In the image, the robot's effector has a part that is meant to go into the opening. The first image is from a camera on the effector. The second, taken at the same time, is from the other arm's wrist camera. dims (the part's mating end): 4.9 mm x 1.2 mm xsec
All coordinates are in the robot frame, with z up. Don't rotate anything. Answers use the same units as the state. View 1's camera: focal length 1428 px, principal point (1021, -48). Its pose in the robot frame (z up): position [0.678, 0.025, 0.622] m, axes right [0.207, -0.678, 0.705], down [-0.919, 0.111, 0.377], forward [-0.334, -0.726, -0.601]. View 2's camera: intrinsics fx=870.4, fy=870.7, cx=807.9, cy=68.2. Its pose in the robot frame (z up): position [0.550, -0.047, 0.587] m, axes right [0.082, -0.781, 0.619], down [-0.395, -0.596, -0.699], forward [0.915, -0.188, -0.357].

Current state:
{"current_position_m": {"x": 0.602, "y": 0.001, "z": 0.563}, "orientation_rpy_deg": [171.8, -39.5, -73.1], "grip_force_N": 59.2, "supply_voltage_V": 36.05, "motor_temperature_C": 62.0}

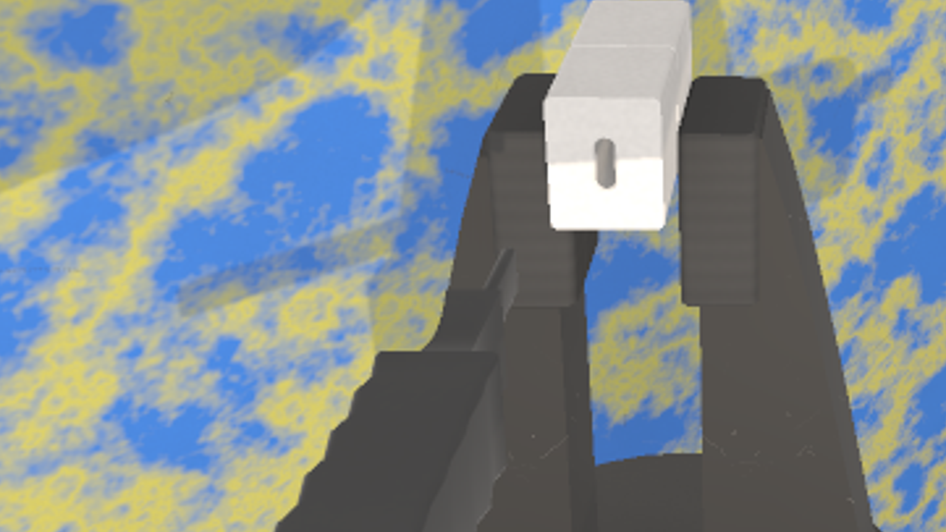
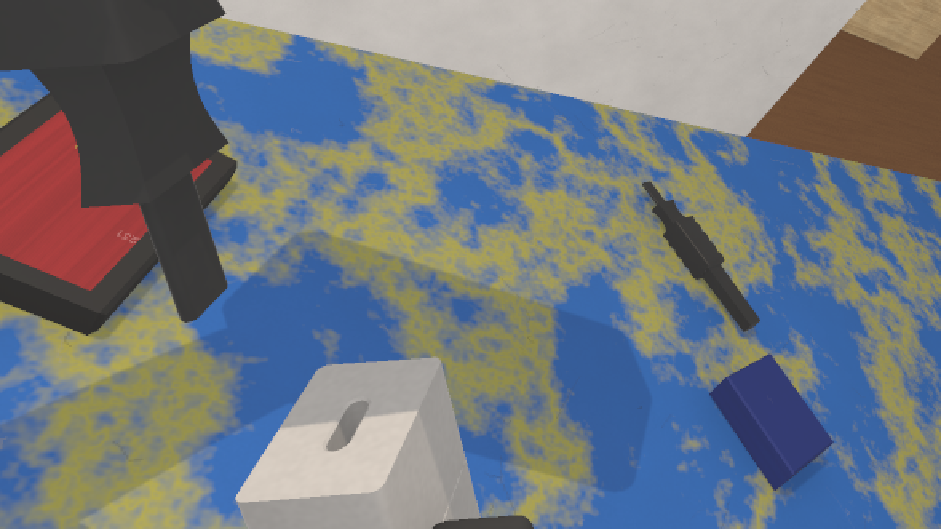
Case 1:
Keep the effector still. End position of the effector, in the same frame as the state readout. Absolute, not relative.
{"x": 0.602, "y": 0.001, "z": 0.563}
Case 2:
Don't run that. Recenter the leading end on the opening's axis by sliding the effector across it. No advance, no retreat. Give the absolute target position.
{"x": 0.605, "y": -0.003, "z": 0.567}
